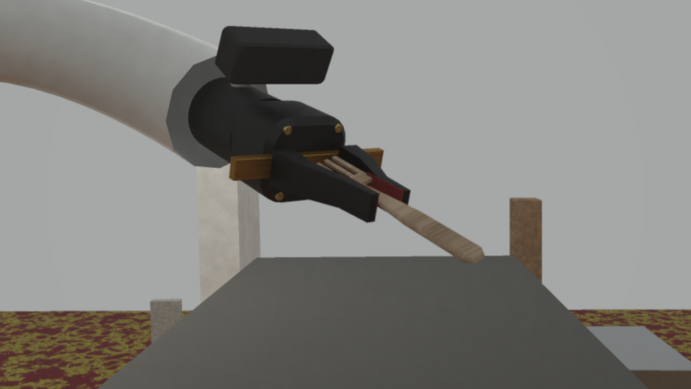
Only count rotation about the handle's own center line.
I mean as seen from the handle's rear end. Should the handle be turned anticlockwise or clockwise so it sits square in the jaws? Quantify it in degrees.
20° anticlockwise

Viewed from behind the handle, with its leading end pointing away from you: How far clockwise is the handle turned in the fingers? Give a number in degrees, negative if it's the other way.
+20

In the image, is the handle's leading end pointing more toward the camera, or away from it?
toward
